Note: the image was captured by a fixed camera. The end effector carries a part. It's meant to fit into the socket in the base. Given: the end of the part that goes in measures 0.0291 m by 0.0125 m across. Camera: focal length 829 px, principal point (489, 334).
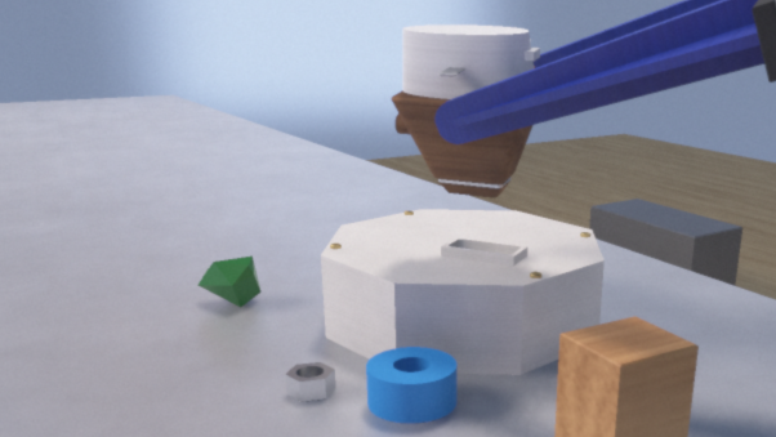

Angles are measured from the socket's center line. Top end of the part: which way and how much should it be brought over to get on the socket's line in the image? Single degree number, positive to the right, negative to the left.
4.2°
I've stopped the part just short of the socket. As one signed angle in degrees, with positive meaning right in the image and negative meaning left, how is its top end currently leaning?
-4.2°
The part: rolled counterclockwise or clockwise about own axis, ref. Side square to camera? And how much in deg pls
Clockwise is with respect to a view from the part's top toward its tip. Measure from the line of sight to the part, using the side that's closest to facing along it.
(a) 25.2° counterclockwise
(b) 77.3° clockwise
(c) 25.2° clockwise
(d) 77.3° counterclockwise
c
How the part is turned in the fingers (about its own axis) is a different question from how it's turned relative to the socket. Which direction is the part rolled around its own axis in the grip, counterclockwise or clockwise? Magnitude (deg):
0.0°
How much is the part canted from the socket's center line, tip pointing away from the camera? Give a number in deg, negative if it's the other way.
9.4
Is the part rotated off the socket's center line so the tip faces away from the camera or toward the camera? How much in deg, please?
away, 9.4°
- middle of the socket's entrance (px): (484, 246)
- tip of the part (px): (475, 191)
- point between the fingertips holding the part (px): (460, 111)
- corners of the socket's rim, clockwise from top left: (446, 245), (459, 238), (522, 246), (511, 254)
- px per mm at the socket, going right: 2.3
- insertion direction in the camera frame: [-0.02, 0.93, 0.38]
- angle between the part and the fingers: 70.8°
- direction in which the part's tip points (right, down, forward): [0.06, 0.85, 0.52]
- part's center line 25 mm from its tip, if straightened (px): (476, 130)
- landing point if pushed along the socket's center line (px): (475, 244)
